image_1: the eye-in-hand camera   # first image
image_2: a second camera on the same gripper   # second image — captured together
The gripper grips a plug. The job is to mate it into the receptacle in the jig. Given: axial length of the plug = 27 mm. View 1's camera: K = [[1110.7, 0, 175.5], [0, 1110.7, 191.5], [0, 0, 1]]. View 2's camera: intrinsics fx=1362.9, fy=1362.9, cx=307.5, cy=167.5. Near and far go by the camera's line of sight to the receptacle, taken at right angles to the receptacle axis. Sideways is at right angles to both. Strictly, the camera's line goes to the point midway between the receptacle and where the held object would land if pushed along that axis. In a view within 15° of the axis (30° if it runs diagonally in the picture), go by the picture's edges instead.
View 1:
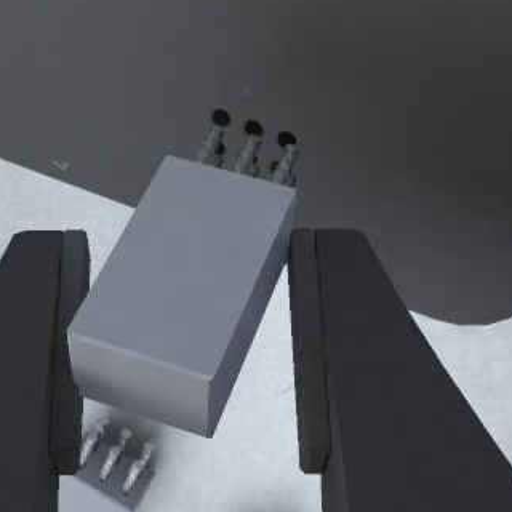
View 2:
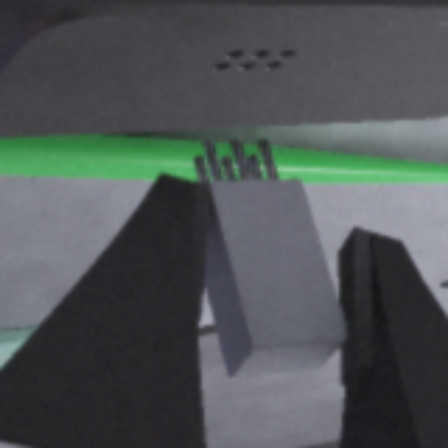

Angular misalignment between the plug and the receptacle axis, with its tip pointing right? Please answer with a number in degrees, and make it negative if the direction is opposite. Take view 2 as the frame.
-3

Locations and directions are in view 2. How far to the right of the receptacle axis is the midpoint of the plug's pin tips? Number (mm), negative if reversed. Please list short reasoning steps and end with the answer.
Tip at (230, 149), receptacle at (254, 60)
Gap along the axis ≈ 9.2 mm
Pushed straight in, it lands at (214, 77)
Its miss has a component of 42.1 px left
Scale that way ≈ 8.46 px/mm
Offset = 42.1 / 8.46 = 5.0 mm
Final answer: -5.0

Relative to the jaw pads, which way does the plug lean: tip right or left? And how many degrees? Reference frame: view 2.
Left, 21°

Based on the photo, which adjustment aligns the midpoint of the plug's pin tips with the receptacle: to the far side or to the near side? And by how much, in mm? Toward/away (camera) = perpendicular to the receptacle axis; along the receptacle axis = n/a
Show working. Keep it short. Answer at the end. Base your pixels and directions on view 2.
View 2: tip at (230, 149), receptacle at (254, 60)
View 1: tip at (253, 154), receptacle at (250, 145)
Let g be the gap along the axis, d the offset away from view 2's camera, and s the offset to the right in view 2
s ≈ -5.0 mm
In view 2 it looks 9.6 mm out along the axis: 0.94 g + 0.33 d + 0.01 s = 9.6
In view 1 it looks 0.8 mm across the axis (right is positive): -0.79 d - 0.61 s = 0.8
Solving: g = 9.3 mm, d = 2.8 mm
Final answer: Near side, 2.8 mm

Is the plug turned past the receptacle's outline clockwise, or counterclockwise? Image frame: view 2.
counterclockwise

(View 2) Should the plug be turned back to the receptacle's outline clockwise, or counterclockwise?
clockwise

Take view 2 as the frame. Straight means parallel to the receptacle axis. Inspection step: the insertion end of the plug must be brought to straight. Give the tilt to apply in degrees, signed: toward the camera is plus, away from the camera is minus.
13°

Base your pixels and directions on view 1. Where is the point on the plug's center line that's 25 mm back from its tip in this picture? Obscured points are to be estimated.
(148, 368)

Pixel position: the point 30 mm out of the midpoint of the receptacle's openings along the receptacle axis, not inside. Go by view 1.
(118, 315)

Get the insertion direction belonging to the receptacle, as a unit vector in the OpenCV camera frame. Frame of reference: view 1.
[0.40, -0.48, 0.78]

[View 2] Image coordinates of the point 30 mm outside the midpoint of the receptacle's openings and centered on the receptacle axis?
(309, 308)

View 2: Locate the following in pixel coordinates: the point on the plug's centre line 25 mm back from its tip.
(284, 343)

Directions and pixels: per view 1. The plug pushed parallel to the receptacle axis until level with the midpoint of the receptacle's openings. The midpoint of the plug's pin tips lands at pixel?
(286, 111)

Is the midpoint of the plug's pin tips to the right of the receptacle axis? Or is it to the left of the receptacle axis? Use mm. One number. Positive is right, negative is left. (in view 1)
0.8

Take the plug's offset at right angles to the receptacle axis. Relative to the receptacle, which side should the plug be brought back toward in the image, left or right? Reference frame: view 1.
Left
